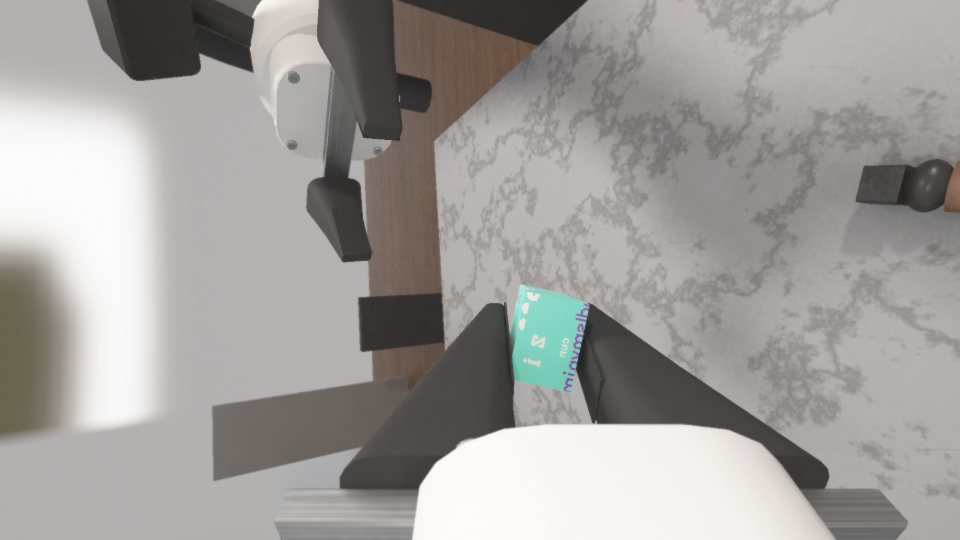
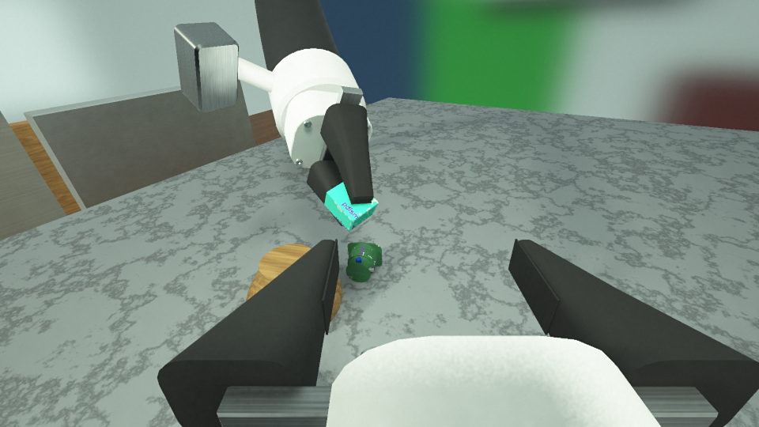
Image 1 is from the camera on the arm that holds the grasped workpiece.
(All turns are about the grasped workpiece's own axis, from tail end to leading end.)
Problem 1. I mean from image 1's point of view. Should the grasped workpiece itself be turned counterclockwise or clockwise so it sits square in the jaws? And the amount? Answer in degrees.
11.6 degrees counterclockwise
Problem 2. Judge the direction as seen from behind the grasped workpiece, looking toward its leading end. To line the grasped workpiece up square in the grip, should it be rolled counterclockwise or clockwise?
Counterclockwise
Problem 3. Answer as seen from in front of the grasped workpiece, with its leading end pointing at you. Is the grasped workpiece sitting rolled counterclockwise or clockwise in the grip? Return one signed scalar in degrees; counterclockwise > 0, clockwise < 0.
11.6
